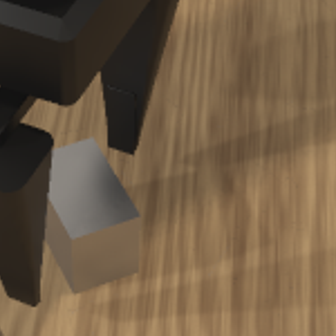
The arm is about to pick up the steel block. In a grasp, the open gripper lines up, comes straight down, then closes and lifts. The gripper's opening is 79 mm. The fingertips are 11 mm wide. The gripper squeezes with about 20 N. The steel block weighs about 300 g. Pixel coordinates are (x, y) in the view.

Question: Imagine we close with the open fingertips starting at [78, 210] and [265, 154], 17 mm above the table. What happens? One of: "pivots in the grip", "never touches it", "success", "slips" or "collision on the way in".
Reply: collision on the way in
